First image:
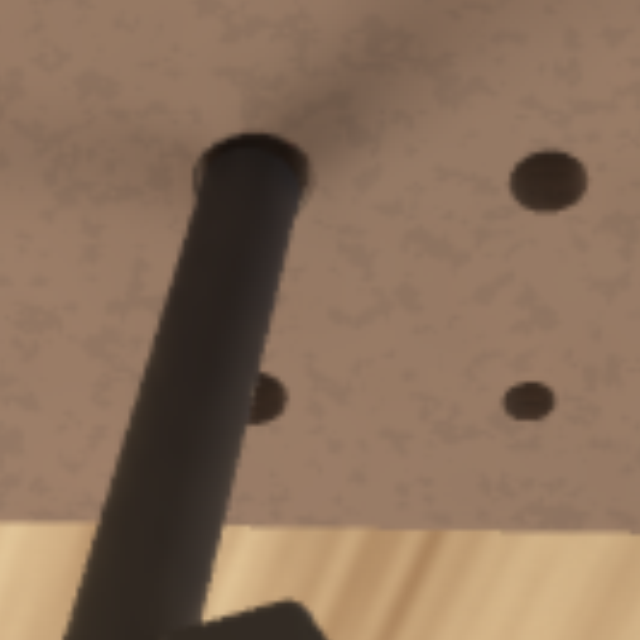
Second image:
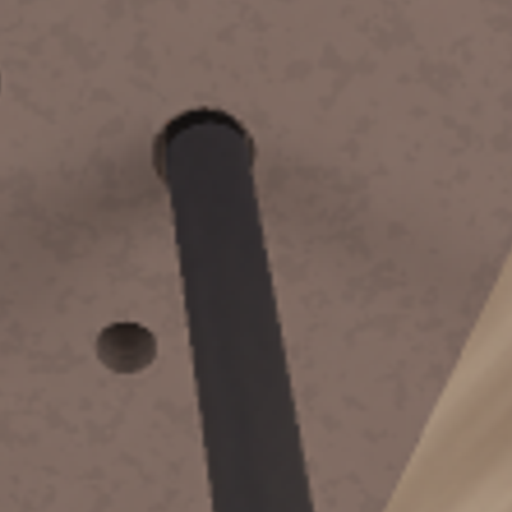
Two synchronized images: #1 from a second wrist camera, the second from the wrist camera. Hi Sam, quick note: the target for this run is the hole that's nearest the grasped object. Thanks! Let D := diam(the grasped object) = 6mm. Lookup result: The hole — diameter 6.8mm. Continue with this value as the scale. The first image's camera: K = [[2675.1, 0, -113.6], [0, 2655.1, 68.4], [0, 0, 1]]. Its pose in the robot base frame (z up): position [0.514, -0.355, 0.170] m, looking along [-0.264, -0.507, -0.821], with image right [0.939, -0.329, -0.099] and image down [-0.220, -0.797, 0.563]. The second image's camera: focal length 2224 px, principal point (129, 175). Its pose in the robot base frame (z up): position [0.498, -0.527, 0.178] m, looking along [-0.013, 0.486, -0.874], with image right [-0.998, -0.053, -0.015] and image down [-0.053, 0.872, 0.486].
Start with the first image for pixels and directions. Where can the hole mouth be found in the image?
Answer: (253, 180)
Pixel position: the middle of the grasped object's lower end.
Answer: (250, 190)
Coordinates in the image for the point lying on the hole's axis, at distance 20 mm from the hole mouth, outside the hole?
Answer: (257, 395)
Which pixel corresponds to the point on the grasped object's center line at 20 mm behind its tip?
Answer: (204, 363)
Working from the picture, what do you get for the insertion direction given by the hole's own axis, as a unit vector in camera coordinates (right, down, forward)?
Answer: [0.10, -0.56, 0.82]
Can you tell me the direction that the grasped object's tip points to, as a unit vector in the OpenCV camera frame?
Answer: [0.24, -0.44, 0.87]
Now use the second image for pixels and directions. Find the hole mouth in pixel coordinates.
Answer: (203, 153)
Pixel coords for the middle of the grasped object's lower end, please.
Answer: (206, 156)
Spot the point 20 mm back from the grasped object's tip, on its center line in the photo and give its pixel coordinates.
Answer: (237, 349)
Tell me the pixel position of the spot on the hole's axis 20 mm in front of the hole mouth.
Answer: (207, 302)
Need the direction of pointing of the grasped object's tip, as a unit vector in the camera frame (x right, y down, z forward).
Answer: [-0.07, -0.63, 0.77]
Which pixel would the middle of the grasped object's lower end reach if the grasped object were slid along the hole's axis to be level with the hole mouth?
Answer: (206, 151)
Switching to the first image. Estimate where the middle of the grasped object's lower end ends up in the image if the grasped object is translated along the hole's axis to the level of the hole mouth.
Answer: (250, 183)
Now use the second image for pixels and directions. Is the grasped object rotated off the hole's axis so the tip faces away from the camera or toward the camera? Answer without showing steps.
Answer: toward
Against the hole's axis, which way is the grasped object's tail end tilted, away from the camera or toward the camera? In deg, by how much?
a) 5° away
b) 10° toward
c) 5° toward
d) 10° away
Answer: d
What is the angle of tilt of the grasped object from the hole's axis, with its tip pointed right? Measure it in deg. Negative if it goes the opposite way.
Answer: -5
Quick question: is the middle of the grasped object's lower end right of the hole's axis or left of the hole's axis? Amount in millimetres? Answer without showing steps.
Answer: 0 mm
